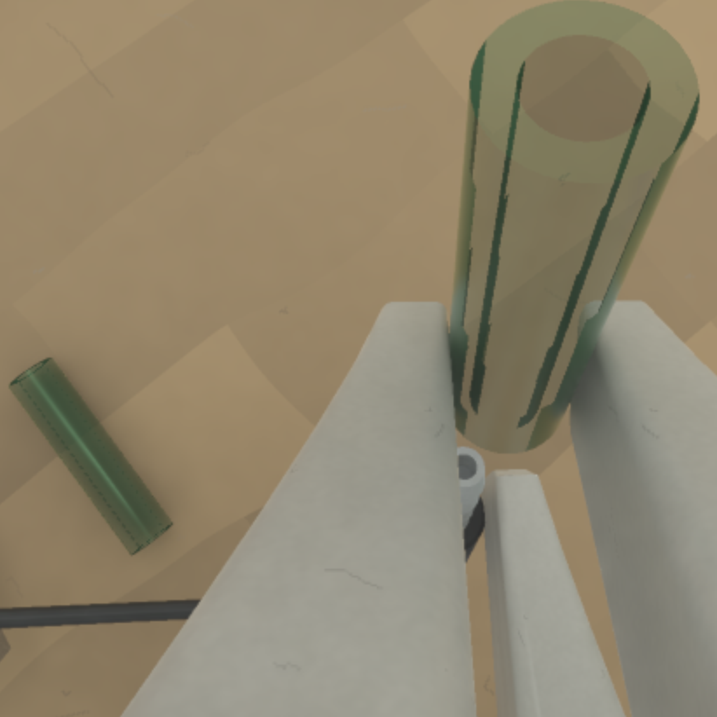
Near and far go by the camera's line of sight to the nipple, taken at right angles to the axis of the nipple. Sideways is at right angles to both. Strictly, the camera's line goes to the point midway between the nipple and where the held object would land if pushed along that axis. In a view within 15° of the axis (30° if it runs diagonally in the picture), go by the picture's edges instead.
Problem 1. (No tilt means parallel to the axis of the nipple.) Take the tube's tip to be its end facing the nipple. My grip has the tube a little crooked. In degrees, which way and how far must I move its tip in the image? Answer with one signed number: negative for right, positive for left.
3°

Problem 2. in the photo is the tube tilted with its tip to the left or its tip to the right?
right

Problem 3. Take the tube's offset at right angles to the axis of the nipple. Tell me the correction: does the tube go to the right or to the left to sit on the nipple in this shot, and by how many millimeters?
To the left, 1 millimeter

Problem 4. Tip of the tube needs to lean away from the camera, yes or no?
No

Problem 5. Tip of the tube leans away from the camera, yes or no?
Yes

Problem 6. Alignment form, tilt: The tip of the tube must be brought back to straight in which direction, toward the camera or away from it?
The tip must be brought back 3° toward the camera.
